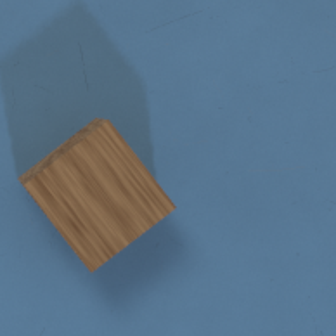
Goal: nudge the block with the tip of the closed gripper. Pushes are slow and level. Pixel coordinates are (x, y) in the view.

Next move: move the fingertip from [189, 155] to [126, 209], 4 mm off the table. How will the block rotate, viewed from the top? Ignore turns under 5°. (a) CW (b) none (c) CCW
a
